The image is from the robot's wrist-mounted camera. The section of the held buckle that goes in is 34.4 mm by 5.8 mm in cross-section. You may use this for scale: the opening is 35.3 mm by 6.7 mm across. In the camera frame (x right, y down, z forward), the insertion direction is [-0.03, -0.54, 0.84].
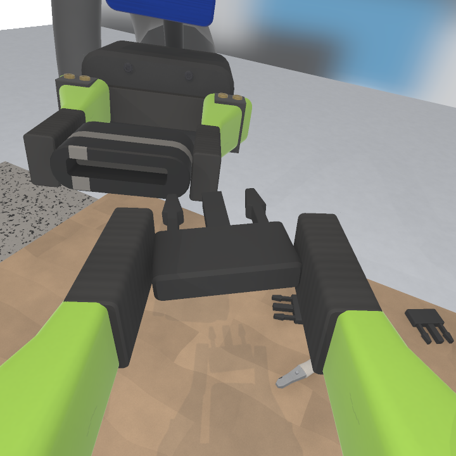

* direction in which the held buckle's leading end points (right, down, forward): [-0.13, -0.56, 0.82]
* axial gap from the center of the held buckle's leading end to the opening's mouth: 6.6 mm
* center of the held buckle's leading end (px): (211, 198)
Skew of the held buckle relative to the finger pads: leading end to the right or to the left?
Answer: left
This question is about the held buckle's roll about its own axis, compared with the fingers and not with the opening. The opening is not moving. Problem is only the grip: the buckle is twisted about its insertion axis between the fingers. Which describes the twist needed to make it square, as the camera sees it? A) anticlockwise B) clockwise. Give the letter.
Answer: B
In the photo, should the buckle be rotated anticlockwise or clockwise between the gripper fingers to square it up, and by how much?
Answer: It should be rotated 2° clockwise between the fingers.
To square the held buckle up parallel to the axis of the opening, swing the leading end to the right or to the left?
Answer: right
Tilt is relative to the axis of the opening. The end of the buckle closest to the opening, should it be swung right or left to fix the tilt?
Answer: It should be swung right.
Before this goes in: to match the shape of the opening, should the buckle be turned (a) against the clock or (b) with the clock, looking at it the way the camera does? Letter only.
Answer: b
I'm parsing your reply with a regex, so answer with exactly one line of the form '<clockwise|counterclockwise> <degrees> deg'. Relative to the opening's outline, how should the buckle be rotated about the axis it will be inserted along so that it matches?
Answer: clockwise 8 deg
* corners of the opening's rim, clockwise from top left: (65, 157), (167, 168), (166, 185), (67, 175)
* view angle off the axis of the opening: 28°
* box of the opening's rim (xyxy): [65, 157, 167, 185]
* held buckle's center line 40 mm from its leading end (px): (227, 273)
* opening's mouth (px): (117, 172)
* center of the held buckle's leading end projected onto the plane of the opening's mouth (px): (211, 190)
